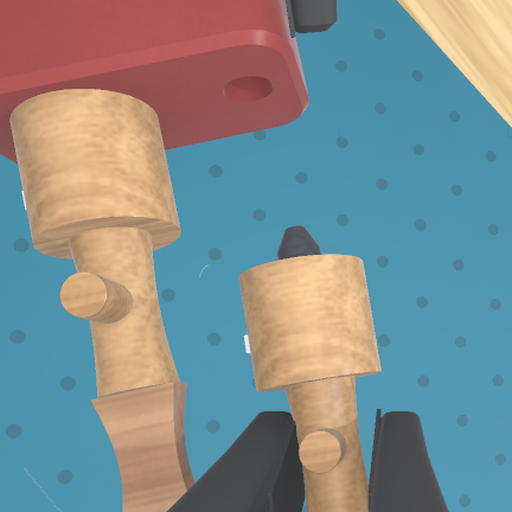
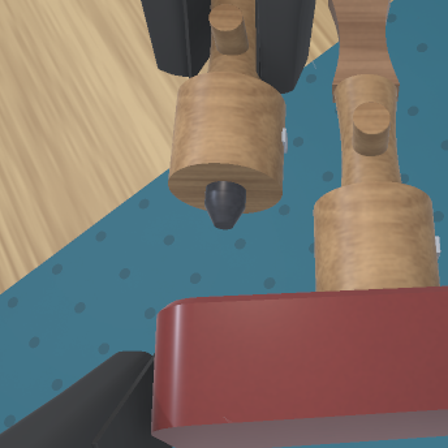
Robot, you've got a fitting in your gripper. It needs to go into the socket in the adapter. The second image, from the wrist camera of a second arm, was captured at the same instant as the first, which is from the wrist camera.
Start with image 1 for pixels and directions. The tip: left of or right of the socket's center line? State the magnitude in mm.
Right, 2.3 mm

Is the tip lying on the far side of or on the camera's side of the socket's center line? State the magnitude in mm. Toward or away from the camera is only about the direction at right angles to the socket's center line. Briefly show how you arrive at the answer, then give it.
Image 1: tip at (295, 229), socket at (248, 89)
Image 2: tip at (223, 225), socket at (222, 320)
Let g be the gap along the axis, d the offset away from image 1's camera, and s the offset to the right in image 1
s ≈ 2.3 mm
In image 1 it looks 19.1 mm out along the axis: 0.89 g + 0.47 d - 0.01 s = 19.1
In image 2 it looks 14.8 mm out along the axis: 0.96 g - 0.28 d - 0.08 s = 14.8
Solving: g = 17.7 mm, d = 7.2 mm
Final answer: Far side, 7.2 mm

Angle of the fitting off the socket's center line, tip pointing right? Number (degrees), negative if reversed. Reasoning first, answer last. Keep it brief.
Tip at (295, 229)
30 mm back along its center line: (328, 434)
If it were straight, that would be at (338, 432)
The difference has a component of 10.5 px left
At about 7.14 px/mm, that's 10.5 / 7.14 = 1.5 mm
Its rear end leans asin(1.5 / 30) = 3° that way, so its tip points right
Final answer: 3

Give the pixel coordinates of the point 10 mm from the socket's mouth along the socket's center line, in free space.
(263, 160)

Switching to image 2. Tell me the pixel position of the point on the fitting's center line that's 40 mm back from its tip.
(238, 19)

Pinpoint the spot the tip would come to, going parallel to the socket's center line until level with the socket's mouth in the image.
(221, 335)

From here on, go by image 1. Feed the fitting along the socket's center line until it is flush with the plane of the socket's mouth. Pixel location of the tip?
(270, 112)
